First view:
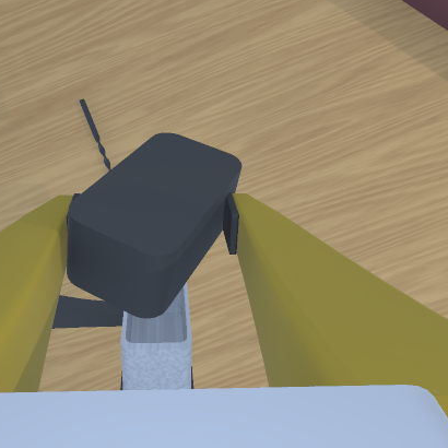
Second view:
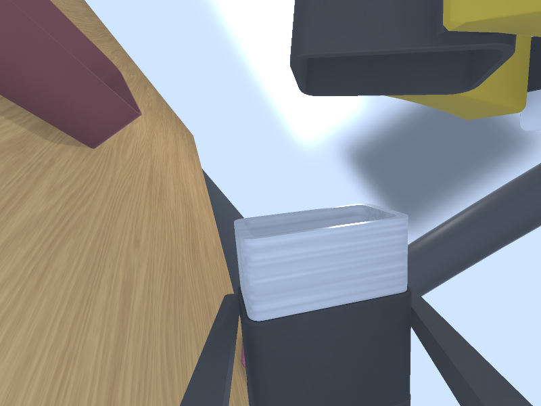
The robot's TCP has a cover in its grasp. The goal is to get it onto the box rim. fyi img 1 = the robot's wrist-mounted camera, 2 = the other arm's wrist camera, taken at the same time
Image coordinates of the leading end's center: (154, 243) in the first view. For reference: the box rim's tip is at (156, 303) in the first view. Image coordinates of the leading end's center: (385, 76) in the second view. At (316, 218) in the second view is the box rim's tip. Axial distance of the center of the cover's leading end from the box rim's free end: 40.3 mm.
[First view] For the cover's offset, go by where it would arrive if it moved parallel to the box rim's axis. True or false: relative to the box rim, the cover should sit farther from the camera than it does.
True
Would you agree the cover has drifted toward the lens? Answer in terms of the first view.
Yes
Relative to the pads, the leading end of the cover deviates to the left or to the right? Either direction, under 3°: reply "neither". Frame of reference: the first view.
left
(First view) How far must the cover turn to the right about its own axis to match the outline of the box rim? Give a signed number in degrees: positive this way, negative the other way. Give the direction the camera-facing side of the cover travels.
27
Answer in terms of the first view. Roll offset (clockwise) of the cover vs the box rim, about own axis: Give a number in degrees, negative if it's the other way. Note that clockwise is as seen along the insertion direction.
27
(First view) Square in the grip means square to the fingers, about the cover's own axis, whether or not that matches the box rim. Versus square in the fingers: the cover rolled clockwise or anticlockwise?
clockwise
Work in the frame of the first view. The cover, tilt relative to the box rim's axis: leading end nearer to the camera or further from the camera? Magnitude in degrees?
11° further
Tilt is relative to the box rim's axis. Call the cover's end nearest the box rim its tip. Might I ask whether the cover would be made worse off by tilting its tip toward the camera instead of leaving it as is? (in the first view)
No
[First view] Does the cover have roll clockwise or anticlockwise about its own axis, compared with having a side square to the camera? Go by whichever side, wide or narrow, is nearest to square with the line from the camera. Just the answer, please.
clockwise
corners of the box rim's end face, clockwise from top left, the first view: (128, 267), (185, 266), (192, 348), (119, 349)
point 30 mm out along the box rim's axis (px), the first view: (155, 233)
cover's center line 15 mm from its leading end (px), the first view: (160, 203)
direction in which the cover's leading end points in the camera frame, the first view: [-0.13, 0.81, 0.57]
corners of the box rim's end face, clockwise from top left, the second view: (232, 219), (367, 202), (413, 216), (241, 240)
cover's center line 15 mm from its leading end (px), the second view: (390, 26)
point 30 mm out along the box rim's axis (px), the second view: (311, 116)
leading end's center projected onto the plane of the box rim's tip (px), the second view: (386, 208)
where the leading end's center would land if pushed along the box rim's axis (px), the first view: (156, 348)
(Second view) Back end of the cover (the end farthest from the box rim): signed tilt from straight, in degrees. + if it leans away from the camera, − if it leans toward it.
12°
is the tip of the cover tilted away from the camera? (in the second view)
no
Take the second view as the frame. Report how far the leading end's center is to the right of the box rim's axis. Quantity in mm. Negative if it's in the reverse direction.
21.3
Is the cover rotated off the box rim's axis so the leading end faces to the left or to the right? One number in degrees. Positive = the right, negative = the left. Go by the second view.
-6
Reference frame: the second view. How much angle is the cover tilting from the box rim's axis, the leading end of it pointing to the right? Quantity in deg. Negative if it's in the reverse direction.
-6
